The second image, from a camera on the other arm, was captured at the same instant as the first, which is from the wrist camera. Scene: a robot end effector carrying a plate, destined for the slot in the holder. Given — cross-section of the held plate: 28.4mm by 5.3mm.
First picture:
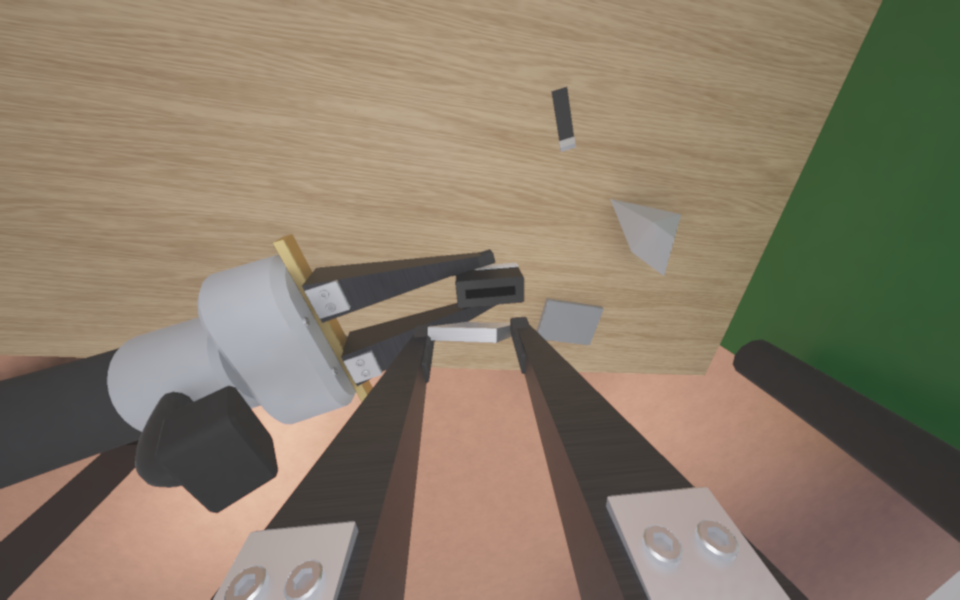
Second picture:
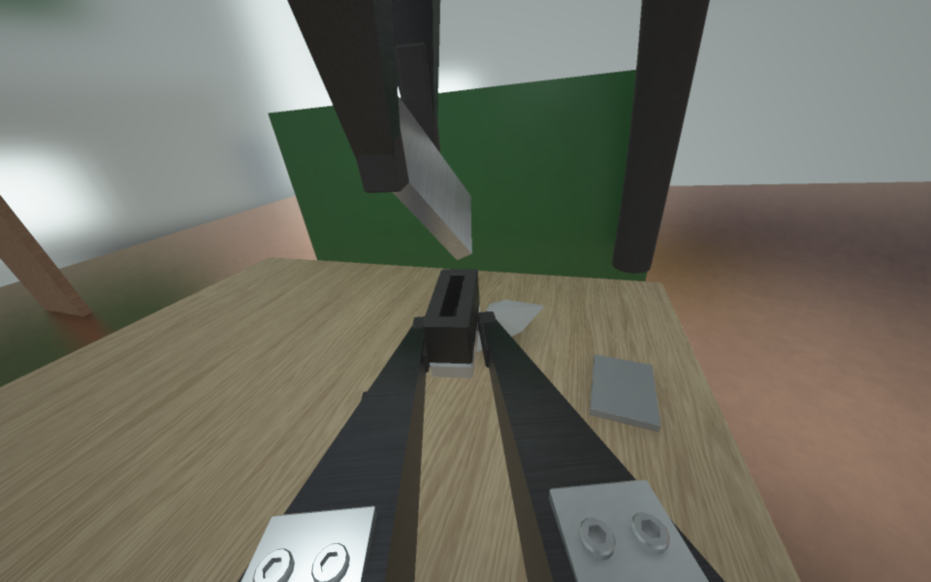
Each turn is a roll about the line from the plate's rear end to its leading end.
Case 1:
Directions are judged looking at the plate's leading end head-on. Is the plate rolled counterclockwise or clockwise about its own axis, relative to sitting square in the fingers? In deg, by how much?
Counterclockwise, 5°
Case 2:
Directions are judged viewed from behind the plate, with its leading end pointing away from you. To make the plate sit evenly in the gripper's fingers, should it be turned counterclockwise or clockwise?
Counterclockwise
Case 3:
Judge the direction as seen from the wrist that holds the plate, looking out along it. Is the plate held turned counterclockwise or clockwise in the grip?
Clockwise
